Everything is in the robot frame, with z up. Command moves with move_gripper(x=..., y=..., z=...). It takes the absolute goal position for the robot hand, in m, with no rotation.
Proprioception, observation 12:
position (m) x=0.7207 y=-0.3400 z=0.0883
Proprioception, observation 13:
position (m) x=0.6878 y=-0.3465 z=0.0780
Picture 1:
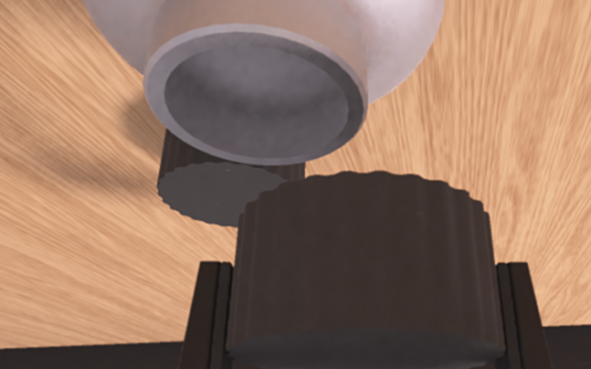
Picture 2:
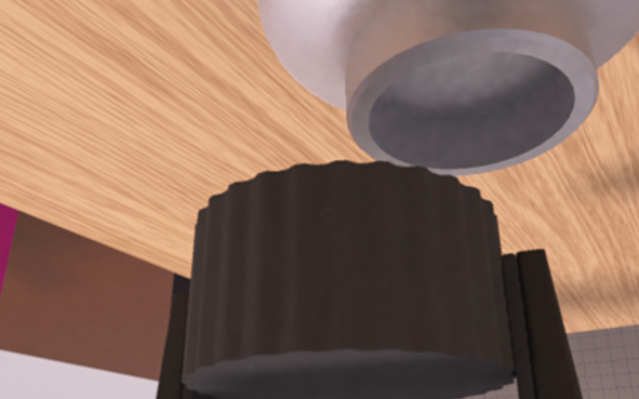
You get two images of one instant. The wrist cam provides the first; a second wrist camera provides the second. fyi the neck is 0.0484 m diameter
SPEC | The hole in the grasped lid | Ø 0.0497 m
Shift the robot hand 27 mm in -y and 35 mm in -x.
move_gripper(x=0.6528, y=-0.3735, z=0.0780)
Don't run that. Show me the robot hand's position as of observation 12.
x=0.7207 y=-0.3400 z=0.0883
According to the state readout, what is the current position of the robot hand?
x=0.6878 y=-0.3465 z=0.0780
